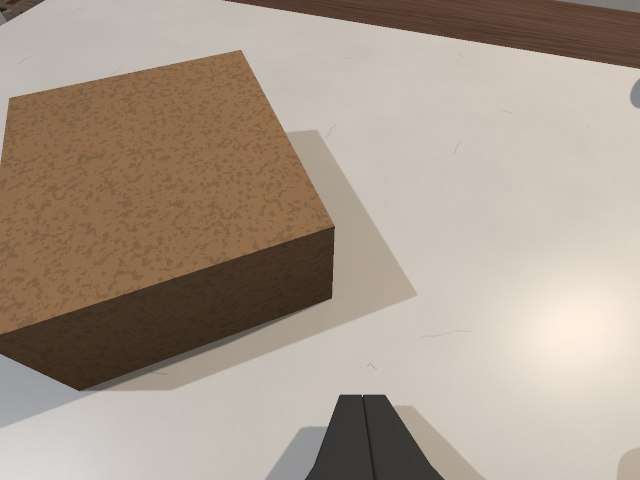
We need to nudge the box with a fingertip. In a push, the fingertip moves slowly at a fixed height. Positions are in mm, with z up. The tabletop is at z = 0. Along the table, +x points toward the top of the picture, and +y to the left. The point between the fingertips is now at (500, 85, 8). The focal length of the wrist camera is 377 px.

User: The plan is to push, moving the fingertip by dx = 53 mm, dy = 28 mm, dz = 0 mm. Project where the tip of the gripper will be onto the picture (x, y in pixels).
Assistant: (270, 247)

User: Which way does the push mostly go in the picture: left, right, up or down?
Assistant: up

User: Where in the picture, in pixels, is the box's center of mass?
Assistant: (170, 198)

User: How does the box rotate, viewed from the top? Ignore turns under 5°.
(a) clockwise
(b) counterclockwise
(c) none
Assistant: b

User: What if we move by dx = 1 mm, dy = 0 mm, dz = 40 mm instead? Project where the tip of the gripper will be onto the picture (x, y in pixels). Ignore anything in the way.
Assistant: (379, 362)

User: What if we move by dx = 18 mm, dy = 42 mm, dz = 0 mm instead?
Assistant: (214, 346)
